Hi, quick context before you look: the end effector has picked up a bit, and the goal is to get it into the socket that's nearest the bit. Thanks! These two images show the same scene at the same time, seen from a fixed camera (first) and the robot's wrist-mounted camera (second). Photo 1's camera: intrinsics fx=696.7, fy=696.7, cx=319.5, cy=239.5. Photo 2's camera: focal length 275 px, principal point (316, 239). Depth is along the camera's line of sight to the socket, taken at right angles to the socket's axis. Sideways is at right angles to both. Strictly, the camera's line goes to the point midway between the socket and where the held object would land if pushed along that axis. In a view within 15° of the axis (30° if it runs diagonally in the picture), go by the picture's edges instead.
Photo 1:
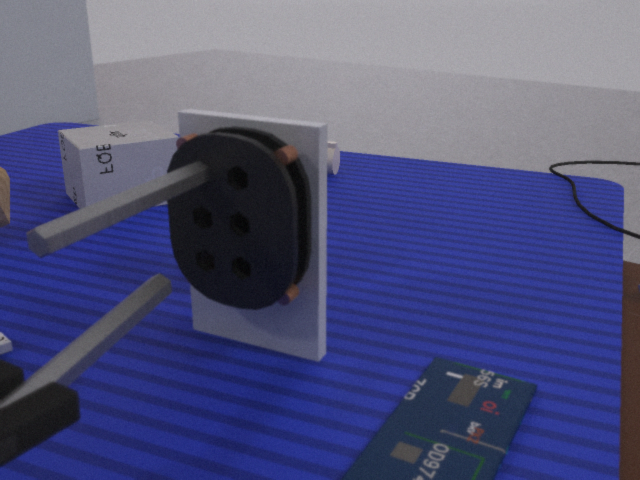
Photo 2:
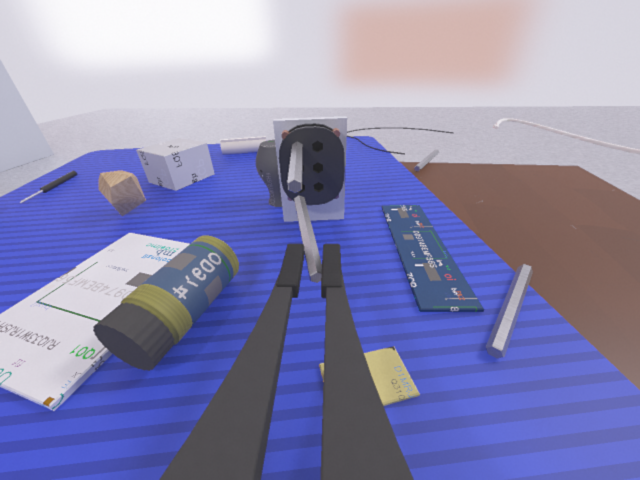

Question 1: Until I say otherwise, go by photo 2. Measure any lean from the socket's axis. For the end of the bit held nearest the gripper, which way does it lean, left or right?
right
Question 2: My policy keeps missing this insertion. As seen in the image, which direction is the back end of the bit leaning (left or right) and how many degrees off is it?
Right, 7 degrees
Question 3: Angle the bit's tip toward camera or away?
away
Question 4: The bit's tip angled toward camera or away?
toward
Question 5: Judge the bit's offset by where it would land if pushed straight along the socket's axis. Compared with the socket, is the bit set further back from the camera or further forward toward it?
Further forward
